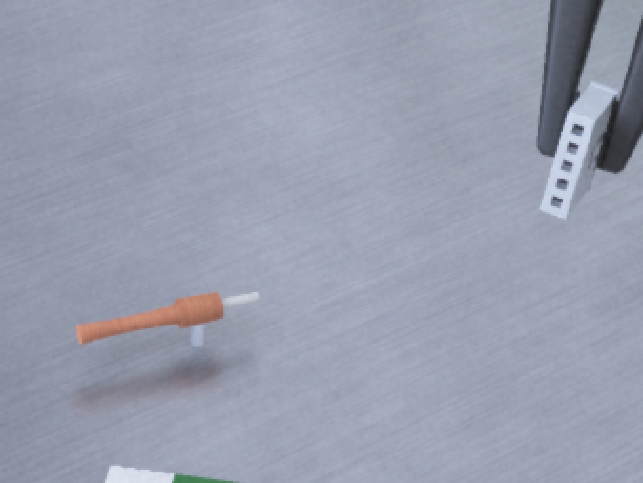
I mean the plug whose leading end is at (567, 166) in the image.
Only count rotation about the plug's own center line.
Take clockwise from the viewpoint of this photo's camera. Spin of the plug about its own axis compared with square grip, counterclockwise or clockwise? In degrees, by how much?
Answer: clockwise, 4 degrees
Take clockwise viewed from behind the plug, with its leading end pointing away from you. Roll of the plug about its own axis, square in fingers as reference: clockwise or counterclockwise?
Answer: counterclockwise
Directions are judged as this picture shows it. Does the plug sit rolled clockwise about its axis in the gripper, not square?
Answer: yes
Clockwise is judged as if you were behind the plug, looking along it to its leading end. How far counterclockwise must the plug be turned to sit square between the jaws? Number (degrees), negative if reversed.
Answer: -4
